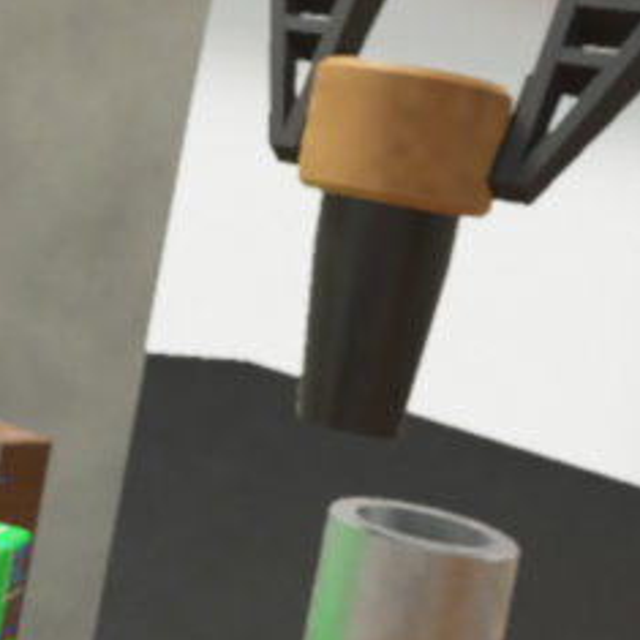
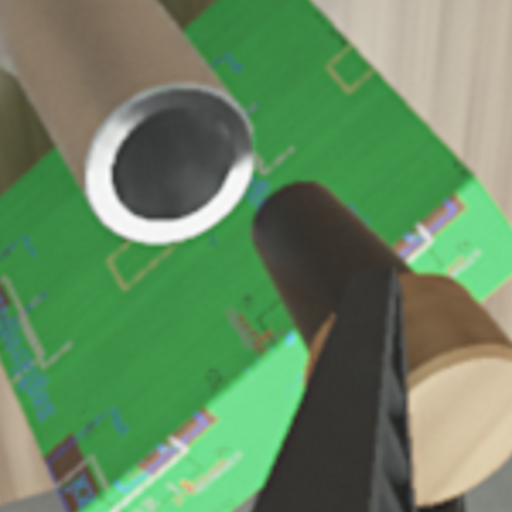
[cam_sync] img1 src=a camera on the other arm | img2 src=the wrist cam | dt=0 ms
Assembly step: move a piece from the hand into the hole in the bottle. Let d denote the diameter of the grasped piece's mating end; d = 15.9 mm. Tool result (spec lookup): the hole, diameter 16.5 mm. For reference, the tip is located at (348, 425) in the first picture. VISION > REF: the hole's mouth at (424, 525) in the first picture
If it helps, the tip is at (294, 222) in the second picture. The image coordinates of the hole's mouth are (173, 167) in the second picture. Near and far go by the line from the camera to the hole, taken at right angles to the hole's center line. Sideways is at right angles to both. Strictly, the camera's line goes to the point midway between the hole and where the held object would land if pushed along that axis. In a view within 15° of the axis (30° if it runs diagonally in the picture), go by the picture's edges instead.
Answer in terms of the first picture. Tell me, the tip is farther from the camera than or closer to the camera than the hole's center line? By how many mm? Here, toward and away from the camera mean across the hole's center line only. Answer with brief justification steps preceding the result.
The first picture: tip at (348, 425), hole at (424, 525)
The second picture: tip at (294, 222), hole at (173, 167)
Let g be the gap along the axis, d the offset away from the first picture's camera, and s the offset to the right in the first picture
s ≈ -10.7 mm
In the first picture it looks 9.1 mm out along the axis: 0.98 g + 0.2 d + 0.01 s = 9.1
In the second picture it looks 8.7 mm across the axis (right is positive): -0.97 d - 0.24 s = 8.7
Solving: g = 10.7 mm, d = -6.3 mm
=> 6.3 mm closer
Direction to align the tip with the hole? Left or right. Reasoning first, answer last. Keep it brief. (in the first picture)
Tip at (348, 425), hole at (424, 525)
Gap along the axis ≈ 10.6 mm
Pushed straight in, it lands at (330, 515)
Its miss has a component of 94.0 px left
Scale that way ≈ 8.78 px/mm
Offset = 94.0 / 8.78 = 10.7 mm
=> Right
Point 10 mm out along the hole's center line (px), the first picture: (440, 442)
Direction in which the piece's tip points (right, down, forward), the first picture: [-0.18, 0.98, 0.05]
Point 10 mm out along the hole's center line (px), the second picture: (202, 211)
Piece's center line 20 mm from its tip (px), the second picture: (365, 317)
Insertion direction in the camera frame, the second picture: [-0.45, -0.67, 0.60]
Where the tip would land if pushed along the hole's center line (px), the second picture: (260, 177)
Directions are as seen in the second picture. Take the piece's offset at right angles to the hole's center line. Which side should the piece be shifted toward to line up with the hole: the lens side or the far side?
the lens side
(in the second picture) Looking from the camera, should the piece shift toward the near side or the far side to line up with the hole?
Near side
